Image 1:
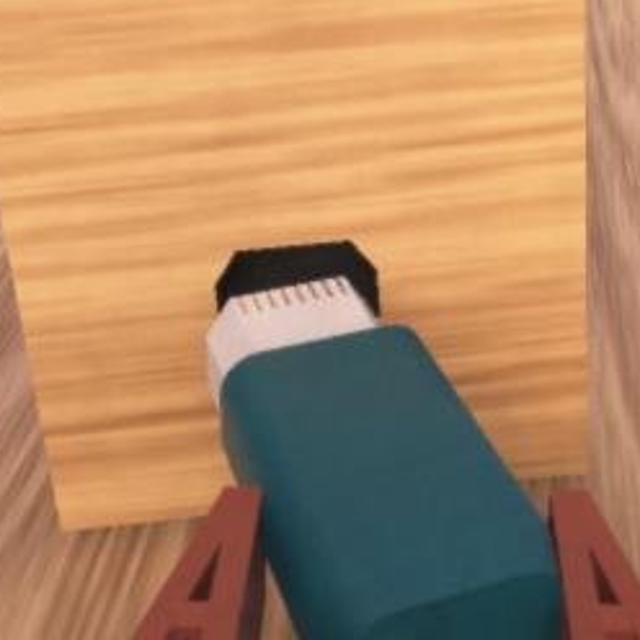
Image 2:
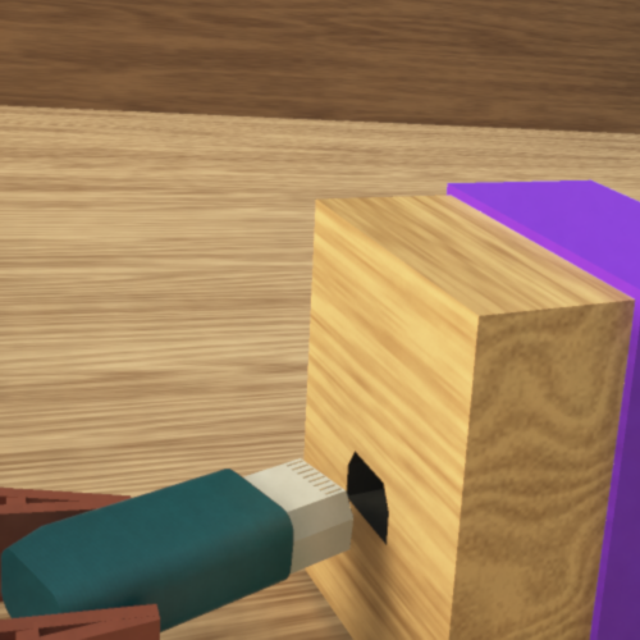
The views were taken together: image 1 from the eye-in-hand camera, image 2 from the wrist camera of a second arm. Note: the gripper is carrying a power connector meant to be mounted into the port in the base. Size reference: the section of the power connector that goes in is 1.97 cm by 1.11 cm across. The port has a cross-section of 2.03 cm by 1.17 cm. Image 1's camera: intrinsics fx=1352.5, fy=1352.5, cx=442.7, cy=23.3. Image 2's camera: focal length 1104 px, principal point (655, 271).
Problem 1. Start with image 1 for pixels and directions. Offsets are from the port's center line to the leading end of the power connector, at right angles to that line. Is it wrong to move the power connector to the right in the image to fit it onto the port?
No
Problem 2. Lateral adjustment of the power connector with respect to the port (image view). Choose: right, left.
Right
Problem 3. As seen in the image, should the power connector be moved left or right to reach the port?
Right
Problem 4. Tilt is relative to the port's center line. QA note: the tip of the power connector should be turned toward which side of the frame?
Right
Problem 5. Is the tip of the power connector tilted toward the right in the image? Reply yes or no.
no
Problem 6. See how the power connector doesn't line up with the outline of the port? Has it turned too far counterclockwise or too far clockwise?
clockwise
